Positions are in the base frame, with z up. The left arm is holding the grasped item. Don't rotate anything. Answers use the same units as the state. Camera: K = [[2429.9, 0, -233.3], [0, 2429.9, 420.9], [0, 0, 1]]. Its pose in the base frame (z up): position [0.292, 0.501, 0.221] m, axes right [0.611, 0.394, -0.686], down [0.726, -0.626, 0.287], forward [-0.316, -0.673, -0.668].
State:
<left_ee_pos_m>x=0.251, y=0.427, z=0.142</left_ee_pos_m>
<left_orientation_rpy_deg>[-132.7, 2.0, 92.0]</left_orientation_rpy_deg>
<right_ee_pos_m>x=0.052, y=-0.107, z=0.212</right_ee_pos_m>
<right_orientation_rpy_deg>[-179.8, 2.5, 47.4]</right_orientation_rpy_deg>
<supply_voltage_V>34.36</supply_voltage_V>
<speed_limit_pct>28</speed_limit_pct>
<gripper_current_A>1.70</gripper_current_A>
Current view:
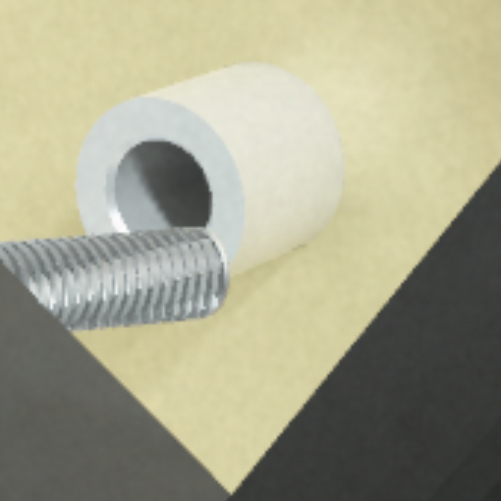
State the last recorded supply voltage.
34.36 V

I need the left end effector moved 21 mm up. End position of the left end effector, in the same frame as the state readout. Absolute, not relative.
x=0.251, y=0.427, z=0.163

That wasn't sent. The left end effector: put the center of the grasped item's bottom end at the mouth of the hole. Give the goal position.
x=0.244, y=0.423, z=0.135
